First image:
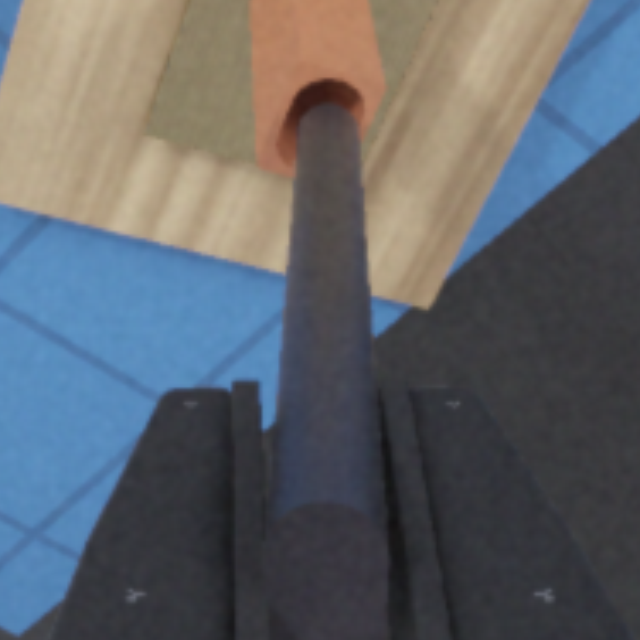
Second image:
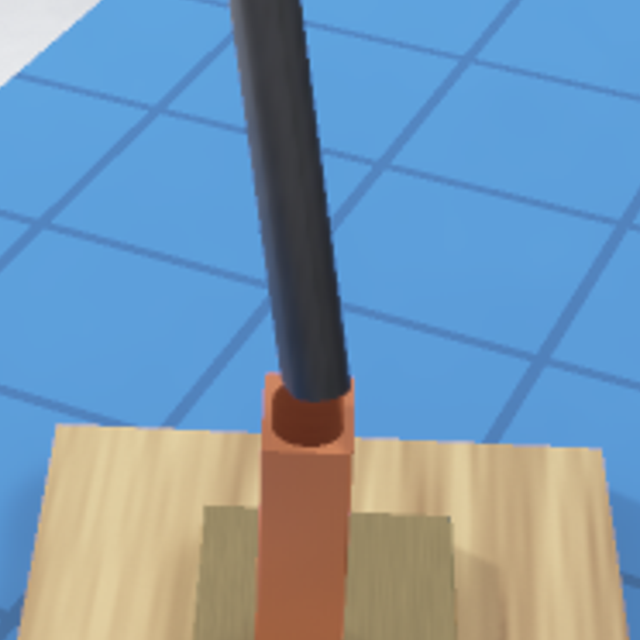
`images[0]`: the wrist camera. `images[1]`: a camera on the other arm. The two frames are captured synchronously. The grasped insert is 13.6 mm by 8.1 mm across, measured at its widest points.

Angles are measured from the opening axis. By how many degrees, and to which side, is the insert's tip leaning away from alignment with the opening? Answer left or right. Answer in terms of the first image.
2 degrees, right
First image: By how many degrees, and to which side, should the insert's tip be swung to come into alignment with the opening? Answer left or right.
2 degrees, left
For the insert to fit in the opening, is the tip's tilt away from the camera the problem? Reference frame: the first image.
Yes
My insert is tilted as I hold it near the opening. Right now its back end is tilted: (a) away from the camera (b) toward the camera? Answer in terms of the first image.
b
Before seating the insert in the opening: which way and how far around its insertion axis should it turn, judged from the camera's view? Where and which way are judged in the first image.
clockwise 18°
